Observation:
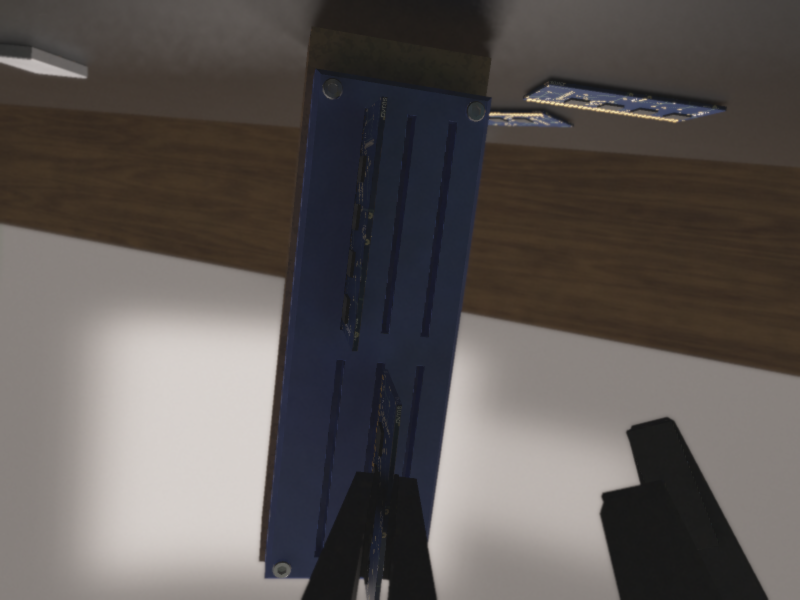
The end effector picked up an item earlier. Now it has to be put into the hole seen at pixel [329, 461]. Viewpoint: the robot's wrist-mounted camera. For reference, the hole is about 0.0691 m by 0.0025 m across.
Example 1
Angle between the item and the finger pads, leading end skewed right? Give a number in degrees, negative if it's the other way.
-9
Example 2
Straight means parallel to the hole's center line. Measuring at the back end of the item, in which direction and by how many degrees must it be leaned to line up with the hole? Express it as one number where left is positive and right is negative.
-3°
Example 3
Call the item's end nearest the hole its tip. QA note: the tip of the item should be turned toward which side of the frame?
Left
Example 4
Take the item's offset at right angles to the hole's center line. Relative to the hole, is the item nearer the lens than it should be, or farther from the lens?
Farther
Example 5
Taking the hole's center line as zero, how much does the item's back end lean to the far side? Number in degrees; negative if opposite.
-1
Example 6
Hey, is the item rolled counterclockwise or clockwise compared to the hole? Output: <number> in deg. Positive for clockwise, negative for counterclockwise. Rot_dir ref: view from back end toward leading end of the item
-1
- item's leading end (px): (374, 467)
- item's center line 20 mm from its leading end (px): (380, 496)
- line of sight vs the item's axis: 25°
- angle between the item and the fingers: 10°
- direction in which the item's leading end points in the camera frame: [-0.12, -0.16, 0.98]
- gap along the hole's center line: 2 mm
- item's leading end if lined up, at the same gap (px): (329, 463)
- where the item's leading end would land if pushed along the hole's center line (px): (373, 465)
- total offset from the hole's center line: 15 mm
